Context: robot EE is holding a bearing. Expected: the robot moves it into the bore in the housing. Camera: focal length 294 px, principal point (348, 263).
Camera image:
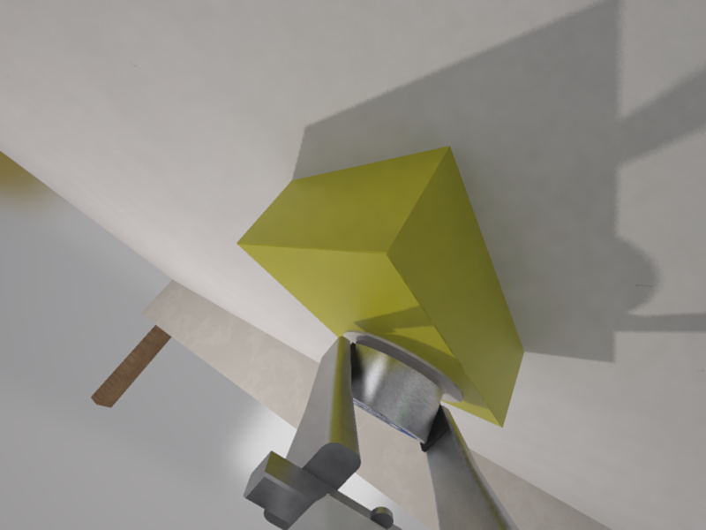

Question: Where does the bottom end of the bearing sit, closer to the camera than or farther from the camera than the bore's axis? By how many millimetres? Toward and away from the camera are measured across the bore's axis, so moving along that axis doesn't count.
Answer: Hard to tell from this view: somewhere between 14.0 mm closer and 4.0 mm closer. A closer look or another angle would help.
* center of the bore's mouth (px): (398, 367)
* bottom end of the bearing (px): (392, 370)
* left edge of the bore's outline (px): (355, 343)
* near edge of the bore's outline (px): (403, 356)
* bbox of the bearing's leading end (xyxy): [348, 343, 443, 396]
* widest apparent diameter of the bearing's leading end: 107 px
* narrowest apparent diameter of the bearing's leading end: 19 px
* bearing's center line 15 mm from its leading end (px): (378, 402)
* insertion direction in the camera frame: [0.50, -0.77, 0.41]
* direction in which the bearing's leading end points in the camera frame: [0.48, -0.78, 0.40]
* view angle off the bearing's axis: 79.6°
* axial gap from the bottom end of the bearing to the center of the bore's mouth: 3.5 mm
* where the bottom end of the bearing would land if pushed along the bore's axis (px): (396, 363)
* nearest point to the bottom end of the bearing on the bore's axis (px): (395, 374)
